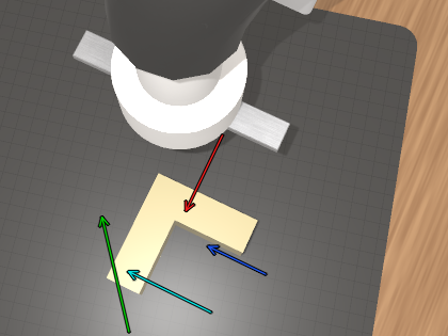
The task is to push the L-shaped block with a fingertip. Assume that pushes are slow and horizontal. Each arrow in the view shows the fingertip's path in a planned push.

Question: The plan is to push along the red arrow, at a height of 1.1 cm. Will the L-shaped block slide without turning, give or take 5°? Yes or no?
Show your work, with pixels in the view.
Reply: The push goes from (222, 135) to (186, 210).
In the view, it goes mostly down.
The center of mass is at (175, 230).
The push's line passes through the center of mass.
Pushing down, through the center of mass, slides it with almost no turn.
Answer: Yes
